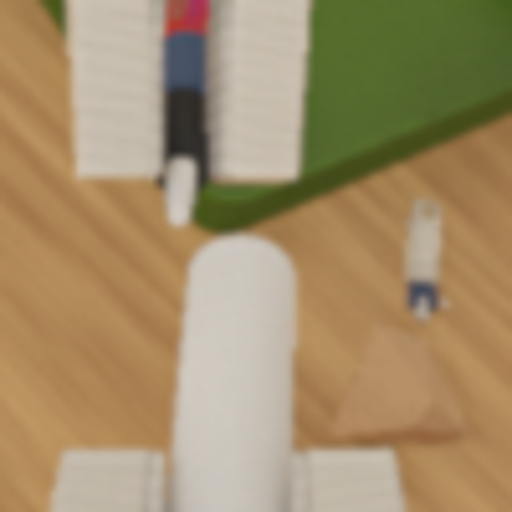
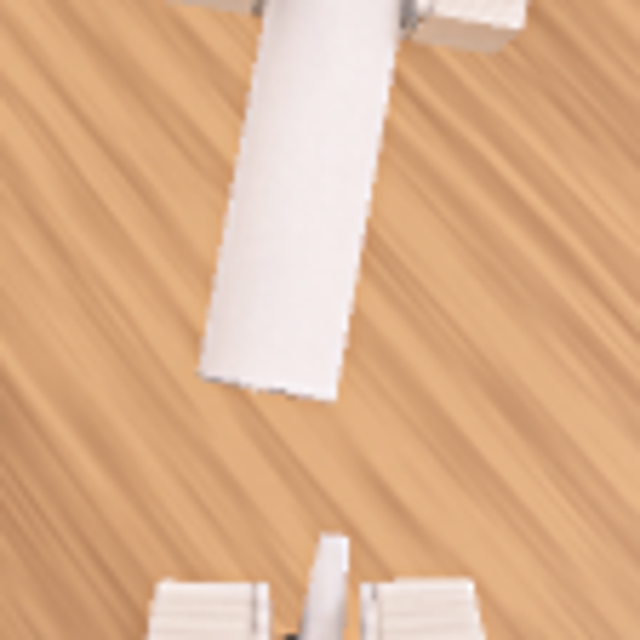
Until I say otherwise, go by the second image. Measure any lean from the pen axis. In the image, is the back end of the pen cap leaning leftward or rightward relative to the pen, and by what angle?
Rightward, 2°
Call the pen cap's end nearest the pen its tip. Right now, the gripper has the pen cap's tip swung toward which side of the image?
Left
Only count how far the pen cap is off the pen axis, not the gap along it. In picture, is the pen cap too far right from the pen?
No
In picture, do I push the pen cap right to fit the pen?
Yes
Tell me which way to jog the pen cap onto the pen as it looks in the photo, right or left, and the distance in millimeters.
Right, 8 millimeters
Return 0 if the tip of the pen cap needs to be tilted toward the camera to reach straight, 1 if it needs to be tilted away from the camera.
1
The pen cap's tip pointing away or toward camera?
toward
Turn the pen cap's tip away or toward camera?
away
